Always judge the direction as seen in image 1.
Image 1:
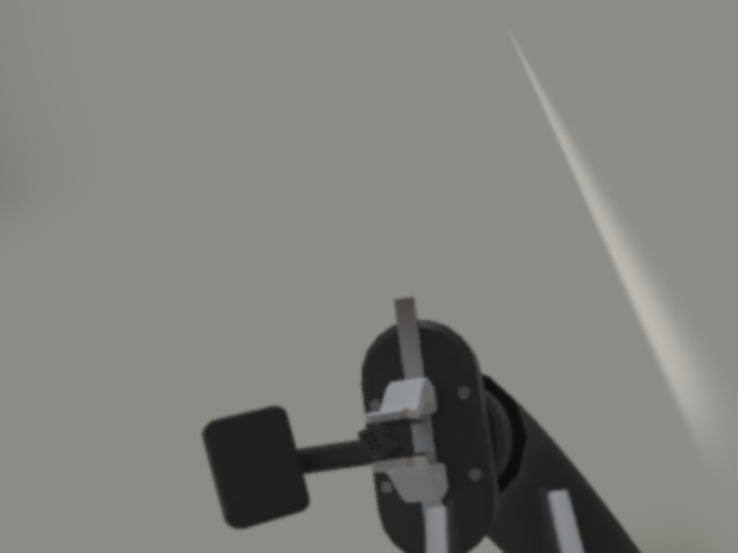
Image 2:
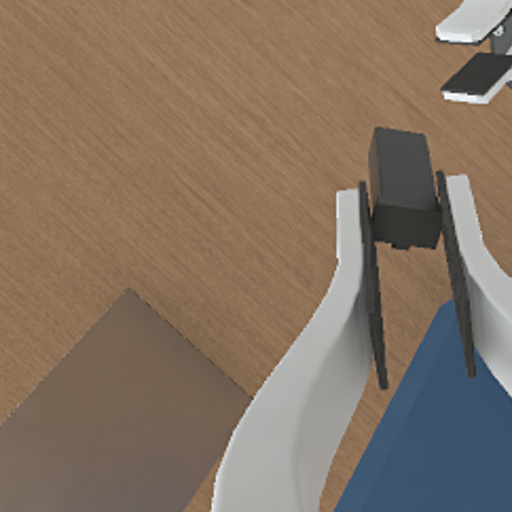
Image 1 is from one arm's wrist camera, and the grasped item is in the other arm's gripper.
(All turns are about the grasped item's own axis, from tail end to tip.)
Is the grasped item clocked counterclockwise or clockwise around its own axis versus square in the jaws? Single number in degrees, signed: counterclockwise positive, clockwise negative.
+19
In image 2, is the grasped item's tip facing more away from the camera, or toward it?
Away
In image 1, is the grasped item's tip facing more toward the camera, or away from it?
Toward
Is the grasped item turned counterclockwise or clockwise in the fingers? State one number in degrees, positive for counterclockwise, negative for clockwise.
+19
